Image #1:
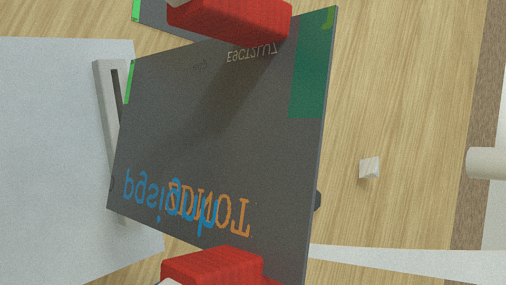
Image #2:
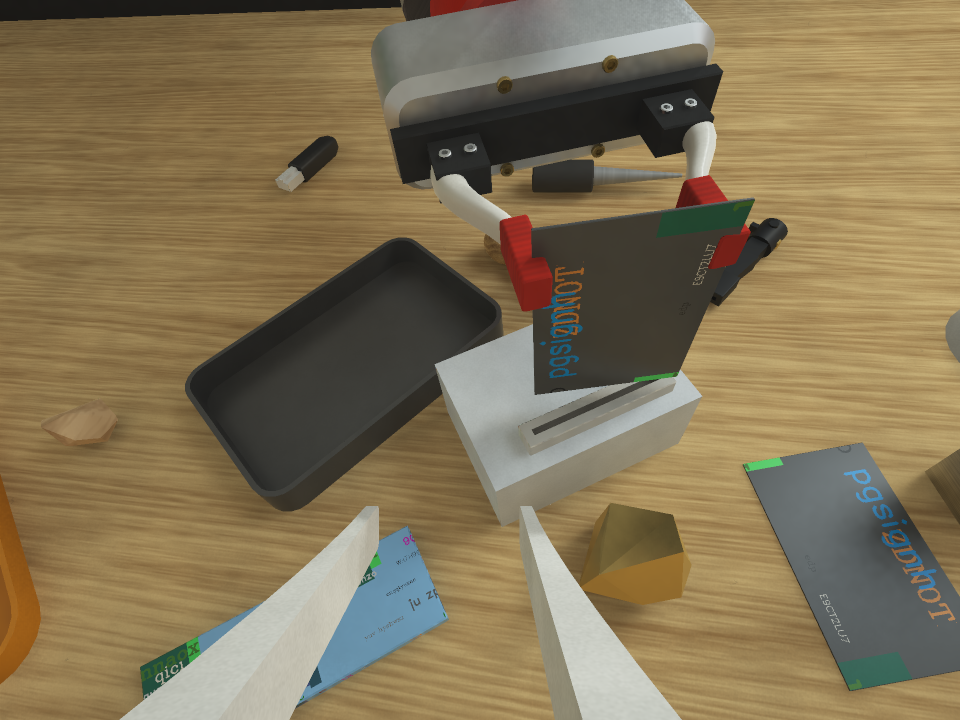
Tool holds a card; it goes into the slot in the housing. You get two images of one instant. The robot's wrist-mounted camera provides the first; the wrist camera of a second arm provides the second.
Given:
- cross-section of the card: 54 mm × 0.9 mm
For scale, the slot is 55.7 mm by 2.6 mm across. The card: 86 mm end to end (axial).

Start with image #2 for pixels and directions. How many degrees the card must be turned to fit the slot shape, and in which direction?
18.7° counterclockwise

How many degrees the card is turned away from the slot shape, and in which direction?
18.7° clockwise

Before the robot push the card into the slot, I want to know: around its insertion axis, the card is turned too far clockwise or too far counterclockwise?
Too far clockwise

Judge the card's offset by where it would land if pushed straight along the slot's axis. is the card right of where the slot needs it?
yes

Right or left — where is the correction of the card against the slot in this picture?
Left

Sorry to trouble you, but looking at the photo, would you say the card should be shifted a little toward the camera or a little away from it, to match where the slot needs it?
toward

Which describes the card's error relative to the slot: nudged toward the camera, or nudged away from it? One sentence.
It's nudged away from the camera.

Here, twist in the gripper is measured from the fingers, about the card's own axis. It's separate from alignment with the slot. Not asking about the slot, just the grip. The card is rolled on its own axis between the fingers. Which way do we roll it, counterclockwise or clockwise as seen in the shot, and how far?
Counterclockwise, 7.6°

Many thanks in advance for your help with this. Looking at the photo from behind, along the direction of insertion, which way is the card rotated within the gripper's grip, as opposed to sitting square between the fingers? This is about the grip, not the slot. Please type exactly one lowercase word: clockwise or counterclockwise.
clockwise

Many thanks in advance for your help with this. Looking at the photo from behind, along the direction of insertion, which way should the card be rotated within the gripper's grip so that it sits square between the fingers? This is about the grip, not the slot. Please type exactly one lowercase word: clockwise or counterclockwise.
counterclockwise

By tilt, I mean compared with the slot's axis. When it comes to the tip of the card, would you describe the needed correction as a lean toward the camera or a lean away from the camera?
Toward

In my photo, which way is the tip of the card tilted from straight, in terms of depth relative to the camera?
Away from the camera
